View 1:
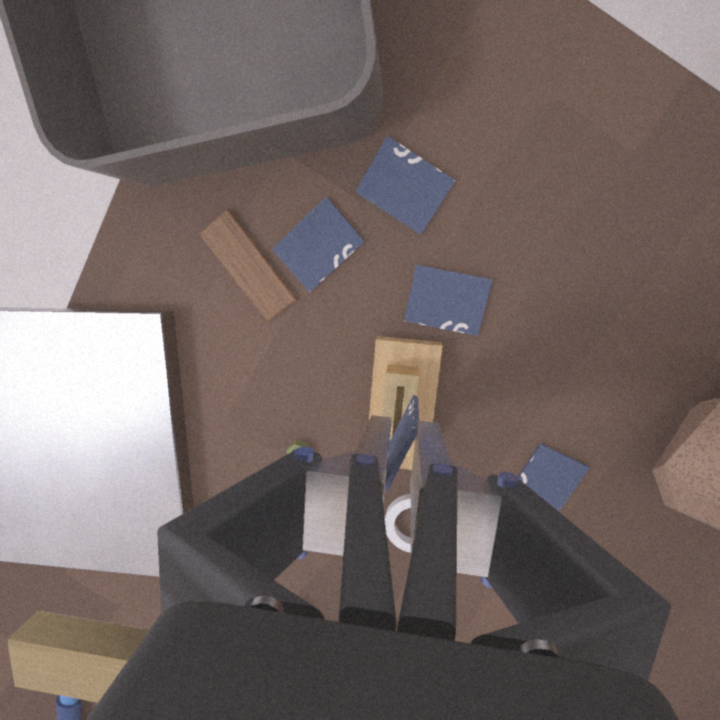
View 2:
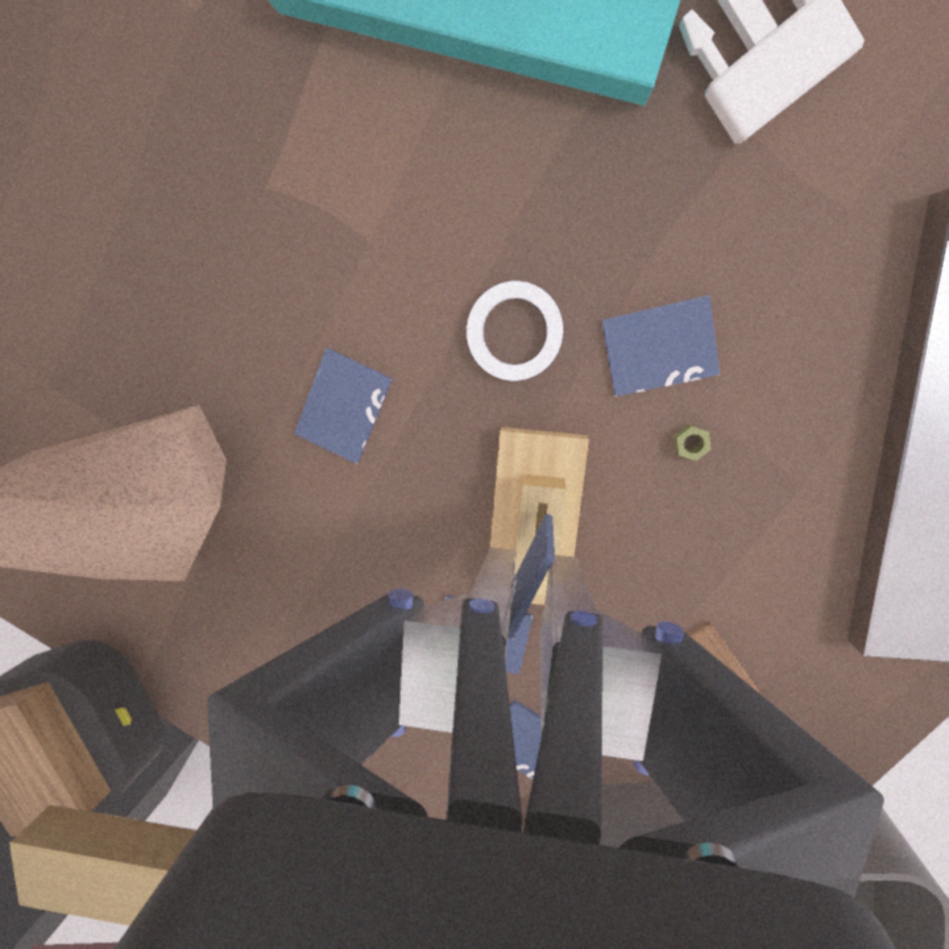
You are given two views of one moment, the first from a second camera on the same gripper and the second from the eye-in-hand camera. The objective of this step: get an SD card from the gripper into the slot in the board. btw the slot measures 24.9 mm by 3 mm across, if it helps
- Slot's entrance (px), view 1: (398, 415)
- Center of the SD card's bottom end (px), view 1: (402, 421)
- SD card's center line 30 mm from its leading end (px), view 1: (400, 457)
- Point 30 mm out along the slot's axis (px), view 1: (395, 448)
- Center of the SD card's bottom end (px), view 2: (531, 549)
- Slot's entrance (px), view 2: (538, 542)
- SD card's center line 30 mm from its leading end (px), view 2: (529, 594)
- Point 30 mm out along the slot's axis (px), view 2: (537, 583)
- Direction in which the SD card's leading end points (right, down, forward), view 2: [0.12, -0.24, 0.96]
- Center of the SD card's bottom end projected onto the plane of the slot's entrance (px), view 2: (532, 541)
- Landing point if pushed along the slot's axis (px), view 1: (402, 415)

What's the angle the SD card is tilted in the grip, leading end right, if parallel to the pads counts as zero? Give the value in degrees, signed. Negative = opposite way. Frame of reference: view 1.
0.0

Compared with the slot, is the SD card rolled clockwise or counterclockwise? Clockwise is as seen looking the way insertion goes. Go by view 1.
Clockwise

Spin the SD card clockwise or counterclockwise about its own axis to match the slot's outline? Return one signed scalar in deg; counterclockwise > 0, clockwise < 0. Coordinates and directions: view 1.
19.1

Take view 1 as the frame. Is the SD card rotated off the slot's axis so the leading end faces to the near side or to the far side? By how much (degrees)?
0.0°

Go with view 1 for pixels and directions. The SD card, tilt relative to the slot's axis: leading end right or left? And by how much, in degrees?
0.0°

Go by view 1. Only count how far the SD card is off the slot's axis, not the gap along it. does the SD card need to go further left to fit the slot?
yes

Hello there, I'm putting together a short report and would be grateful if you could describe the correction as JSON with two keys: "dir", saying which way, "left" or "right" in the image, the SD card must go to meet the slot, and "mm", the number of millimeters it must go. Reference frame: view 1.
{"dir": "left", "mm": 1.9}

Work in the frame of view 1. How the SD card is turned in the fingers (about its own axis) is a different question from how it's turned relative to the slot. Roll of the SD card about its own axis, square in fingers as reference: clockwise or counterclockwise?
Clockwise

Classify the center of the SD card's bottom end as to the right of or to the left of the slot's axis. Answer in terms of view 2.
Left

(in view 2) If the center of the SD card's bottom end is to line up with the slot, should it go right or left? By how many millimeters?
Right, 1.9 mm
